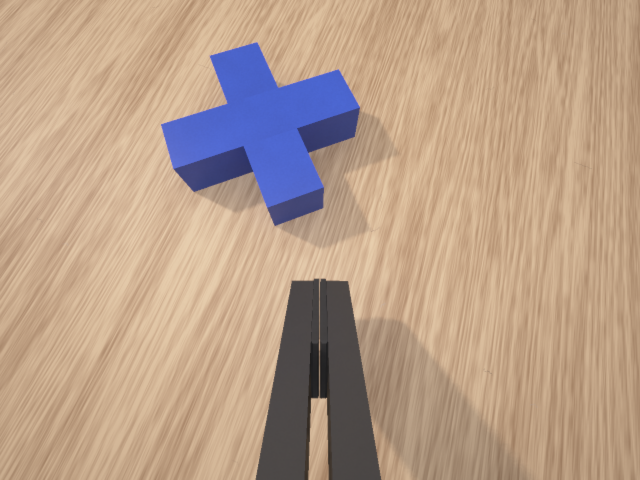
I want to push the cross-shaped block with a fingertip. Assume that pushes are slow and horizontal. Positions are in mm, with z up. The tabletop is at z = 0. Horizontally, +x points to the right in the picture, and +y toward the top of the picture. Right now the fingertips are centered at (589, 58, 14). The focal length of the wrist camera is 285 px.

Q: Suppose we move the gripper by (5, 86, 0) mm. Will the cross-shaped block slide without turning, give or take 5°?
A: No
